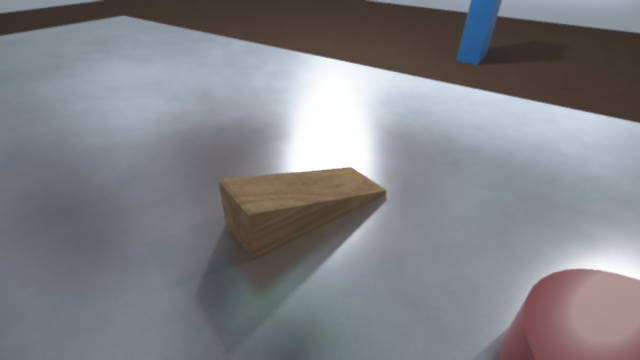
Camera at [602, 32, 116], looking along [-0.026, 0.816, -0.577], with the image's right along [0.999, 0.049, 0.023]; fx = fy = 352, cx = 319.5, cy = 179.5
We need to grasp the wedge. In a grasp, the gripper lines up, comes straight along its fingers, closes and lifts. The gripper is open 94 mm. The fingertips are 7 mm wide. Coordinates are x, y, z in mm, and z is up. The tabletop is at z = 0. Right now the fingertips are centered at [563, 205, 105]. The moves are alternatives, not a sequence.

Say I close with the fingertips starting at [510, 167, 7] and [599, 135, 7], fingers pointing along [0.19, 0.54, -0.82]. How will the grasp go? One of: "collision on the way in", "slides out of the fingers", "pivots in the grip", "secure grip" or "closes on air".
slides out of the fingers

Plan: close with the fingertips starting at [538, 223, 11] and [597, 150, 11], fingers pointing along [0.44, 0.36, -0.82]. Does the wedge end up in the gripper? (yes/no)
yes

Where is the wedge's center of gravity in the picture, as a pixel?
[292, 202]

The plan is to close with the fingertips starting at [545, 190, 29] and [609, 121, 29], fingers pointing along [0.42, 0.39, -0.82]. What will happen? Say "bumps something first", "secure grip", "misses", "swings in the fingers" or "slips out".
misses

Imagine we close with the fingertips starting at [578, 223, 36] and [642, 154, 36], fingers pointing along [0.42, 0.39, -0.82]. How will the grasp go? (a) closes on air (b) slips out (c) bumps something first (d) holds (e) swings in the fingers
a

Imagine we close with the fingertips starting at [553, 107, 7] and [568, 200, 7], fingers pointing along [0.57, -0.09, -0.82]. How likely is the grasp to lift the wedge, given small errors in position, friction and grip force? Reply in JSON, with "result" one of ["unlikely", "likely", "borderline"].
{"result": "unlikely"}

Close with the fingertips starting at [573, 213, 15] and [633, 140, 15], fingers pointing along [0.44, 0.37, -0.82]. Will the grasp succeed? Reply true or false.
false

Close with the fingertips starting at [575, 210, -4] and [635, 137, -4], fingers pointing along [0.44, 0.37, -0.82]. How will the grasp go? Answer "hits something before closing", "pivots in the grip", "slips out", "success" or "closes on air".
hits something before closing

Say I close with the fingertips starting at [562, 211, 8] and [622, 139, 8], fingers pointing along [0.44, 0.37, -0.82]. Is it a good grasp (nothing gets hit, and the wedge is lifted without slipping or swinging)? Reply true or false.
true

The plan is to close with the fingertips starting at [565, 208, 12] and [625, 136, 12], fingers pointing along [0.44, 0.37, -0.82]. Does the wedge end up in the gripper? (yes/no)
yes

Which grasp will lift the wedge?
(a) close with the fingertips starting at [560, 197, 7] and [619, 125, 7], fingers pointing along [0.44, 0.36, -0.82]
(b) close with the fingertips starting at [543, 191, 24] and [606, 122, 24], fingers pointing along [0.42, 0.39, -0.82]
(a)
